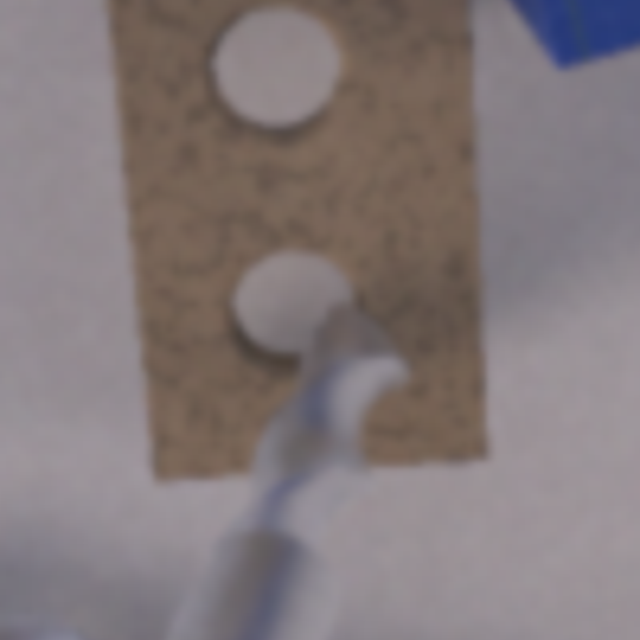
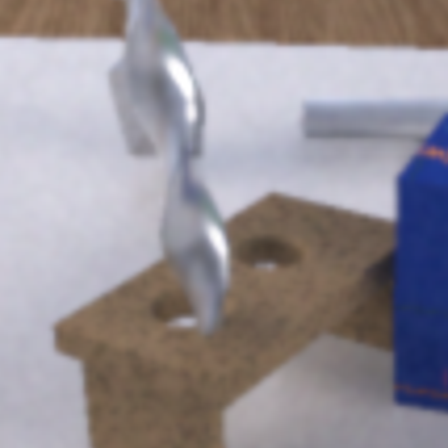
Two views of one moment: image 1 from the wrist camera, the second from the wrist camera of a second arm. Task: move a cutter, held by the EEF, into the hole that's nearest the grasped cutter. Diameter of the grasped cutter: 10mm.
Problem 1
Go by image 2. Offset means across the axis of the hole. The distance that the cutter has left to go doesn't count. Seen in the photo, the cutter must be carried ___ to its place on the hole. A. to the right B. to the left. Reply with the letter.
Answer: B
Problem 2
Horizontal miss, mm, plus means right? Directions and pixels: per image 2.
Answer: 2.9 mm
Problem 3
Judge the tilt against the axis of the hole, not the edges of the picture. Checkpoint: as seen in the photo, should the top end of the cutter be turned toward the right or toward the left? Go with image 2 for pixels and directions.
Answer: right
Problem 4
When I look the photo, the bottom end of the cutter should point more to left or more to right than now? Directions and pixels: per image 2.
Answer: left
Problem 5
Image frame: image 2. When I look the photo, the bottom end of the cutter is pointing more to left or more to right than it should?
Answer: right
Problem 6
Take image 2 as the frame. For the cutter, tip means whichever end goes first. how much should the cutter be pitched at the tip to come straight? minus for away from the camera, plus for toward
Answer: -5°
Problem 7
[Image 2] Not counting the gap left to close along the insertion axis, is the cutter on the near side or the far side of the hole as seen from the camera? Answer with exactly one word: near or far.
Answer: near
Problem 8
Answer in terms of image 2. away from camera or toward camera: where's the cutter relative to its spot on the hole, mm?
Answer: toward camera, 6.5 mm
